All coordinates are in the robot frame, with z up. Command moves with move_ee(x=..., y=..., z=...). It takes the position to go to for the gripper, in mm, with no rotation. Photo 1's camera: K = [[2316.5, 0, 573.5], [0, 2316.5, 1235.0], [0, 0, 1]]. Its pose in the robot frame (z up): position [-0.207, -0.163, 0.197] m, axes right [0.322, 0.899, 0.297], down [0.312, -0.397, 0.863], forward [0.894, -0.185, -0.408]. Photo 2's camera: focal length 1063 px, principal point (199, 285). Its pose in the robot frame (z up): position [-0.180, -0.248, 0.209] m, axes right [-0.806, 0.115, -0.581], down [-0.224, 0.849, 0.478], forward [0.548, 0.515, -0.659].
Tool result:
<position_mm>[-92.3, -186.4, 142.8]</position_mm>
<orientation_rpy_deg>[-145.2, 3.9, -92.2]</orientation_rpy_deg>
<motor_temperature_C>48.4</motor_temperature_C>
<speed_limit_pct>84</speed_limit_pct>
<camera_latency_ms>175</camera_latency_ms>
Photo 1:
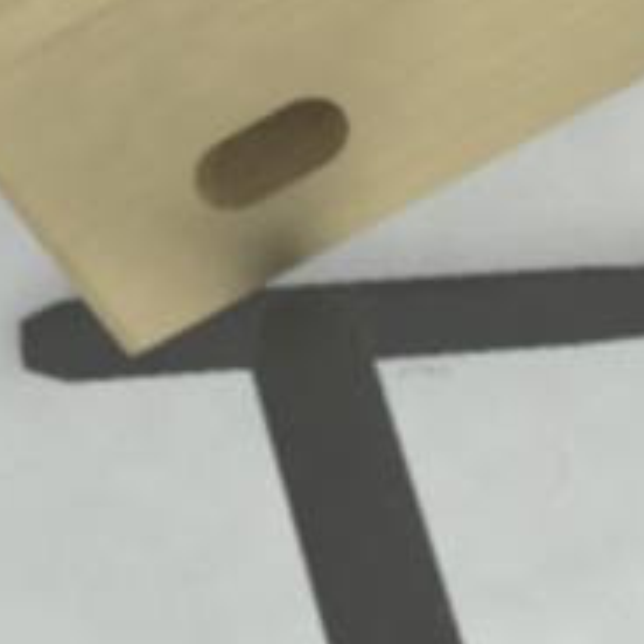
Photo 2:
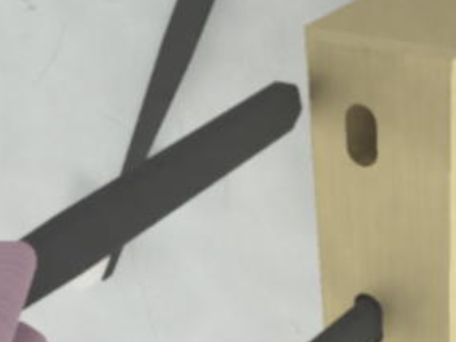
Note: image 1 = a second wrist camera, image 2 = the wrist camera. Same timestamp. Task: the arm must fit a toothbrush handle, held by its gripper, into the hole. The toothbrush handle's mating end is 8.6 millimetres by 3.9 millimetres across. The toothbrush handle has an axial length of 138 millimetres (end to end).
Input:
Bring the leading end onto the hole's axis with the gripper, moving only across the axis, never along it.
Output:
move_ee(x=-104.6, y=-182.3, z=144.0)
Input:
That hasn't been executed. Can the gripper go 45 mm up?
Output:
move_ee(x=-92.3, y=-186.4, z=187.8)
